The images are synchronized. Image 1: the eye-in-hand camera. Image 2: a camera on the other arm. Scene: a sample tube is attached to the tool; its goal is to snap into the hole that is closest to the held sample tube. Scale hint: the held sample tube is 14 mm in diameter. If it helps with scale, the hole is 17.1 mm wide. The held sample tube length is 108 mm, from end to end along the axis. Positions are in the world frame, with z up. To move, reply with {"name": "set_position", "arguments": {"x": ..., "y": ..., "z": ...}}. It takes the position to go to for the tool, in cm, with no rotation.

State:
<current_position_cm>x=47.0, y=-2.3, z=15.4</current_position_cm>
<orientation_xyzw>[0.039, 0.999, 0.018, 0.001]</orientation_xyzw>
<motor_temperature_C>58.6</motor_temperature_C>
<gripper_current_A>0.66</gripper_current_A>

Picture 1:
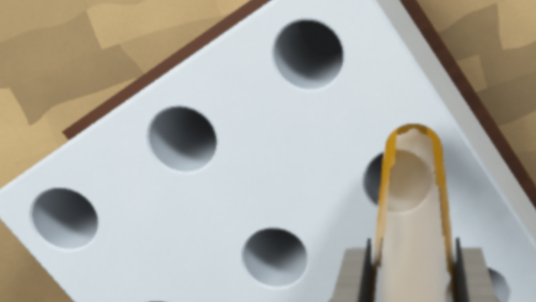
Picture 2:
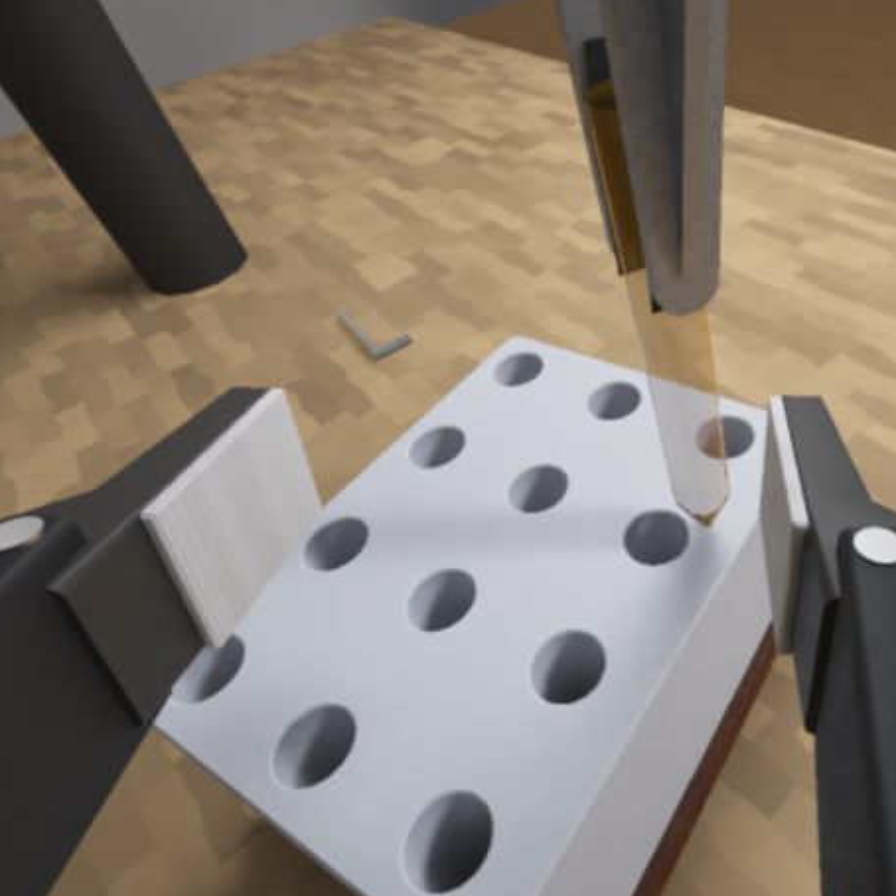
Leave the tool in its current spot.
{"name": "set_position", "arguments": {"x": 47.0, "y": -2.3, "z": 15.4}}
